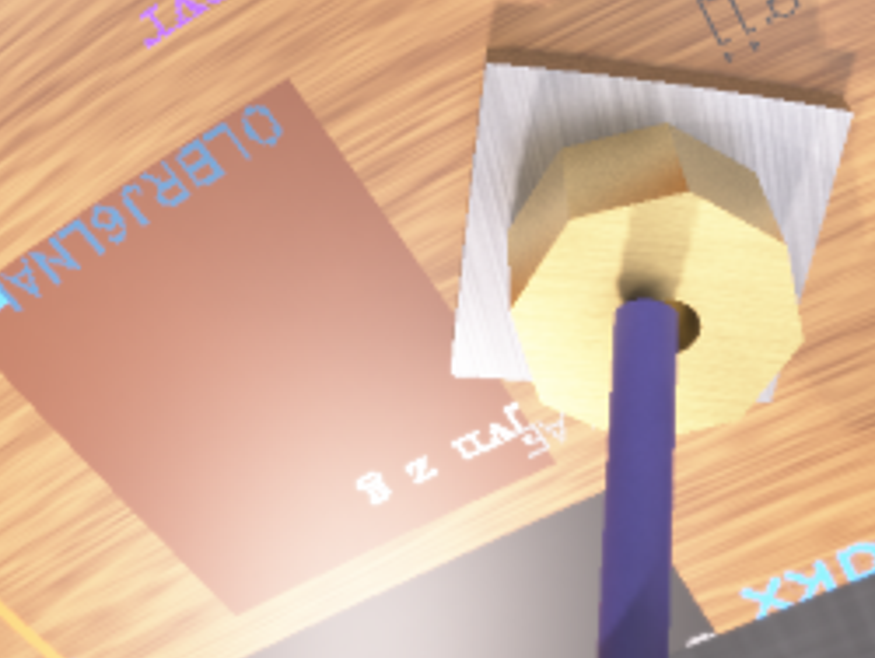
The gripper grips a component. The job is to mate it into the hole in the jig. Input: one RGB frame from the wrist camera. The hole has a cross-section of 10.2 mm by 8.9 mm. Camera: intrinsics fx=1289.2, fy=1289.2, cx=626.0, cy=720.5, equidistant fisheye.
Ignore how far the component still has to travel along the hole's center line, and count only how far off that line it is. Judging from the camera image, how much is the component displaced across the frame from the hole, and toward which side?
3 mm toward the left
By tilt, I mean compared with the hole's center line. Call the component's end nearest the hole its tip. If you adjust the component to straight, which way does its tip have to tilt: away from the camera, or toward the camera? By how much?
Away from the camera, 25 degrees
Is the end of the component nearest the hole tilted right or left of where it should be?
right
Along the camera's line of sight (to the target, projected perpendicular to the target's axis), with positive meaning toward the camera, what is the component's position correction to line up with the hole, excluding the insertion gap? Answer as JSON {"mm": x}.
{"mm": -5}
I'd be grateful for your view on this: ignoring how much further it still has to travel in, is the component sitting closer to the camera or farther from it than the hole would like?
closer
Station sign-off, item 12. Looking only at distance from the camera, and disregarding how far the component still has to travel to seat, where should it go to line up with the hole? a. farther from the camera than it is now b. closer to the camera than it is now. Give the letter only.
a
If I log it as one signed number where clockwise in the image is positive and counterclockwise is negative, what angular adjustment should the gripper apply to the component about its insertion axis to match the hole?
12°
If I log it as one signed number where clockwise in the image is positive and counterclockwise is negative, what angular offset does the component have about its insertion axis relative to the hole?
-12°
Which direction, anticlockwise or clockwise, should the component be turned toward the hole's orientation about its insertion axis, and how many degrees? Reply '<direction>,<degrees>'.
clockwise,12
